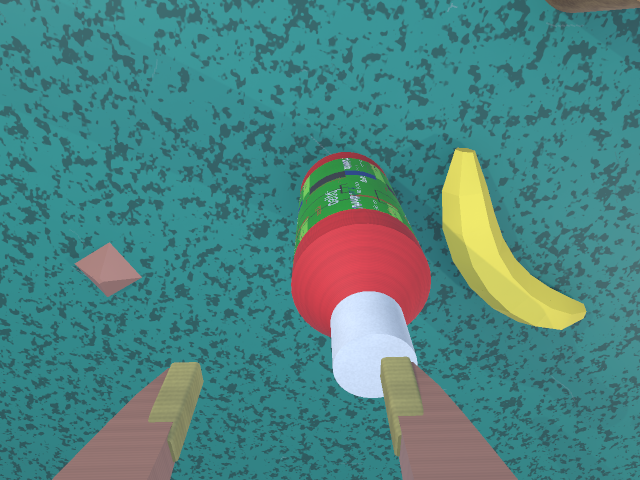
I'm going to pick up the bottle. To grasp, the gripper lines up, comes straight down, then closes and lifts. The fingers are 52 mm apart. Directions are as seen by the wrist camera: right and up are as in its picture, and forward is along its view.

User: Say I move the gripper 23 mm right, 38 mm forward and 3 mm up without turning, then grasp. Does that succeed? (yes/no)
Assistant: yes
